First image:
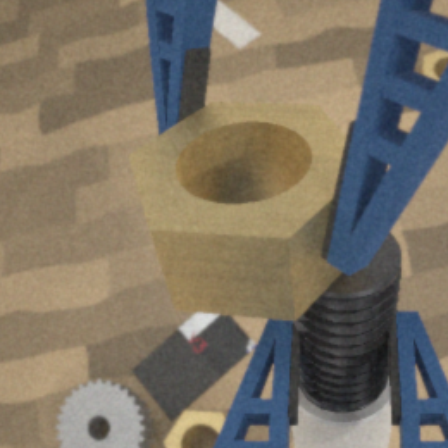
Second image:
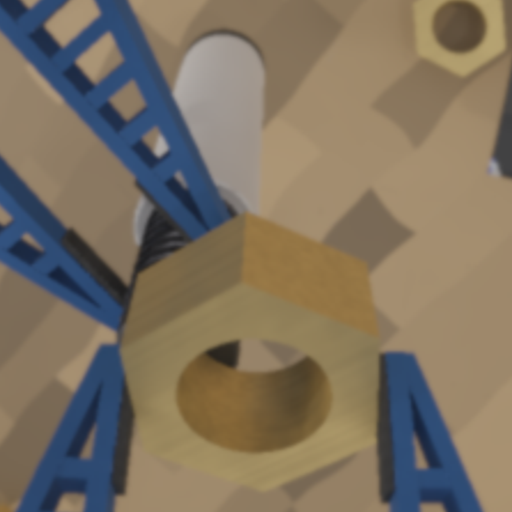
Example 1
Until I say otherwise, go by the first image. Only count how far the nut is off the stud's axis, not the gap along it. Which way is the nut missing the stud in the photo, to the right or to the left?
It's missing it to the left.
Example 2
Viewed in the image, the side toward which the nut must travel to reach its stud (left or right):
Right
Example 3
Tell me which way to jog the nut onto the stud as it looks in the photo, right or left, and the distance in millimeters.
Right, 15 millimeters
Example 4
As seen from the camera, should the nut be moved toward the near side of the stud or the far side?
near
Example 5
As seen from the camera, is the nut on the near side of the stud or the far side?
far
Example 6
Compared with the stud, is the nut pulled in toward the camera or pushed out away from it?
Pushed out
